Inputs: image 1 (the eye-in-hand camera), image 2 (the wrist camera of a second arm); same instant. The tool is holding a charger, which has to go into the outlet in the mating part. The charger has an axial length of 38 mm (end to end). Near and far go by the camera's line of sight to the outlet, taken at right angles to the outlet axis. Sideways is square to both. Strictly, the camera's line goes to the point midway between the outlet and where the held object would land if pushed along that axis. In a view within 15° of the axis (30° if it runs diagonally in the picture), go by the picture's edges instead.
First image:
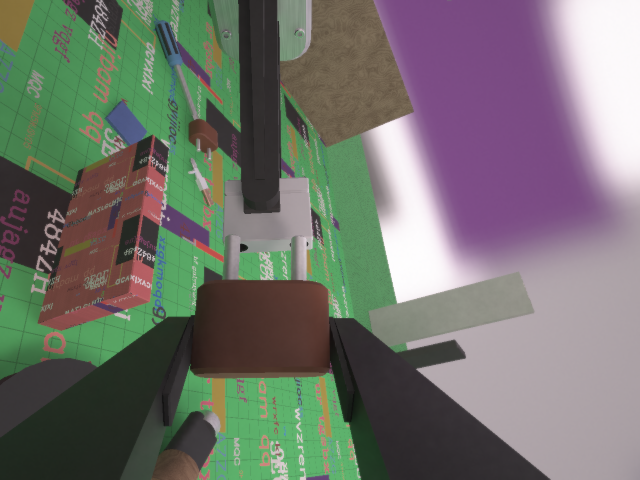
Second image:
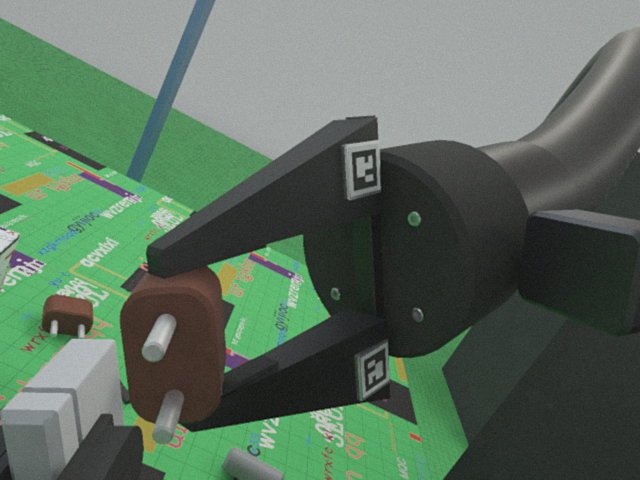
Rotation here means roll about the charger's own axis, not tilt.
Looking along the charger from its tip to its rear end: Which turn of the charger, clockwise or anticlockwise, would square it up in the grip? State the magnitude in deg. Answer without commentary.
Anticlockwise, 3°

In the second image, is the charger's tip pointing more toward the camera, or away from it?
Toward

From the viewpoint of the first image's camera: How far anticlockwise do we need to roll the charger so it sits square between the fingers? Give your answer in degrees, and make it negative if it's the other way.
-3

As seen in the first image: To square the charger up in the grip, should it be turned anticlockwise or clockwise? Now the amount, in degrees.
Clockwise, 3°

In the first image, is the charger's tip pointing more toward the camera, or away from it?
Away
